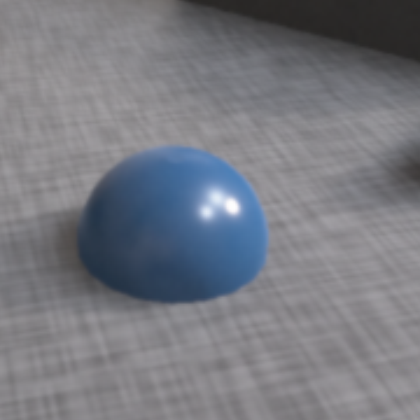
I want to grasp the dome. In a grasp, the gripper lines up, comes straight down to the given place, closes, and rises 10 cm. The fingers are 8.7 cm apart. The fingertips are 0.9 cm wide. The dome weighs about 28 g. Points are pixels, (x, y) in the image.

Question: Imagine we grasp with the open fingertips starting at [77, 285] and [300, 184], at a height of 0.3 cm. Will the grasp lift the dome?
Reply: Yes.
